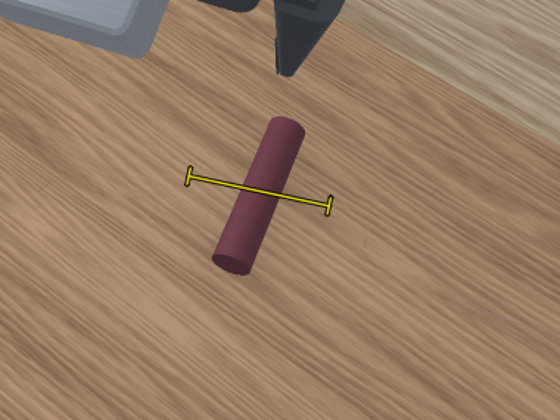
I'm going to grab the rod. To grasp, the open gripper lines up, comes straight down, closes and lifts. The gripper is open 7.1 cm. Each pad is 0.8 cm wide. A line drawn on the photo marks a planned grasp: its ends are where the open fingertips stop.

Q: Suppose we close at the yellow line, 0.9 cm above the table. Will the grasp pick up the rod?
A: Yes
